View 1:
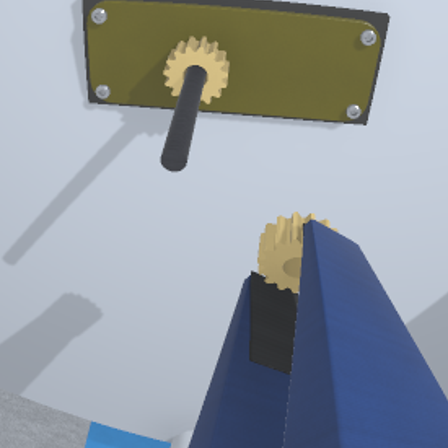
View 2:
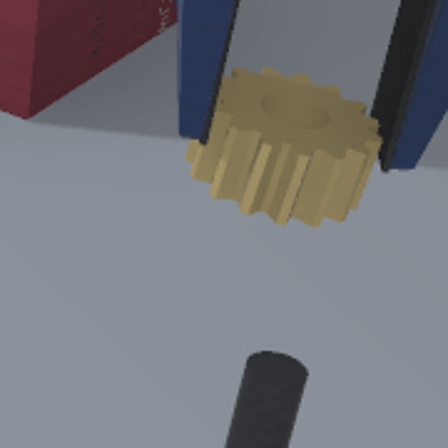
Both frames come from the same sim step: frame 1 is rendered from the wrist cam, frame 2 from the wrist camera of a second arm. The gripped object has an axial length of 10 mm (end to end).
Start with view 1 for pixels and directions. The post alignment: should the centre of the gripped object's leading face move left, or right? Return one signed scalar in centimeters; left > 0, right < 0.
3.6
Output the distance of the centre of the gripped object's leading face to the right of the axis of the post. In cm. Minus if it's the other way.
3.6
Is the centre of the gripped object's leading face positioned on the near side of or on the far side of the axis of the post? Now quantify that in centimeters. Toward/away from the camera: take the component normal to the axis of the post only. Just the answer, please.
far side, 2.5 cm
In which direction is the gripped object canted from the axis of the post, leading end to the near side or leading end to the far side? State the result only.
near side
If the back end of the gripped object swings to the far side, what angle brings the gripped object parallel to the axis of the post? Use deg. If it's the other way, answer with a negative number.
-2
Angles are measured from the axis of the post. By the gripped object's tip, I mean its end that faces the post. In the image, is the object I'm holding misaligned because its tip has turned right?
Yes
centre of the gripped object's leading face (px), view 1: [300, 241]
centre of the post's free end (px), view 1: [173, 161]
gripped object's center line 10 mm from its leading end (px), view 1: [299, 266]
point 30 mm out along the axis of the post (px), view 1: [154, 239]
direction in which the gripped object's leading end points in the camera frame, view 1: [0.08, -0.53, 0.84]
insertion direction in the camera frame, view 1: [0.00, -0.50, 0.86]
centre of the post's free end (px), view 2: [277, 367]
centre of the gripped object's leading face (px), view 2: [271, 178]
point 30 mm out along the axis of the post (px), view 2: [337, 140]
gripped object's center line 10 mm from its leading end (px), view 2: [293, 113]
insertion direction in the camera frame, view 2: [-0.09, 0.85, 0.53]
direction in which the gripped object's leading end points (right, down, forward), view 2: [-0.16, 0.81, 0.57]
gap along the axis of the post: 0.3 cm
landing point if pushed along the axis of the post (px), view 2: [266, 196]
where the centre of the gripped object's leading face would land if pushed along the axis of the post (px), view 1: [299, 234]
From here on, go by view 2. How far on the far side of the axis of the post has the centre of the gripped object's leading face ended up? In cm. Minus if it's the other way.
4.3
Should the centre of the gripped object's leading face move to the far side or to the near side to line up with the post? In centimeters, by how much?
near side, 4.3 cm
